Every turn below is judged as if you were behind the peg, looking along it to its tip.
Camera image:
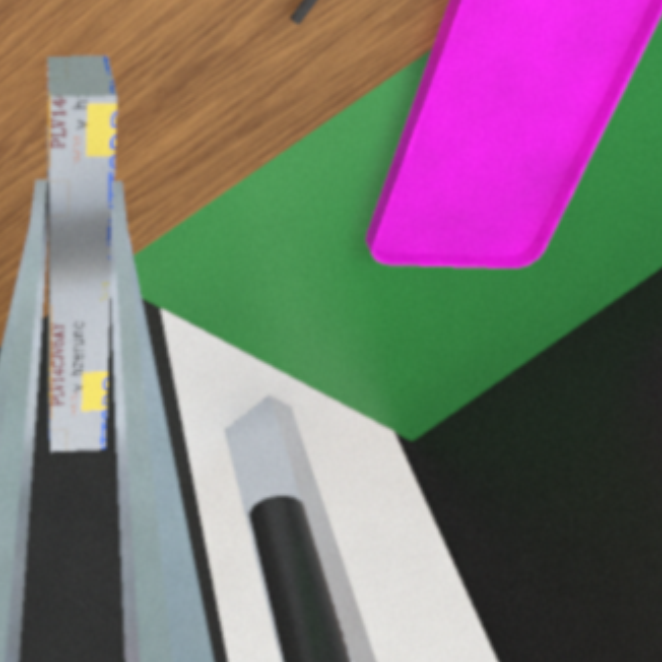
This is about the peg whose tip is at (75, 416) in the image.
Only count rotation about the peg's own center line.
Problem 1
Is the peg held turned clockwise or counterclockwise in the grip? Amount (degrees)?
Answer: 4.0° counterclockwise

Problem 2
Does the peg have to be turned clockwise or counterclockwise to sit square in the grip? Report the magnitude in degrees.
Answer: 4.0° clockwise
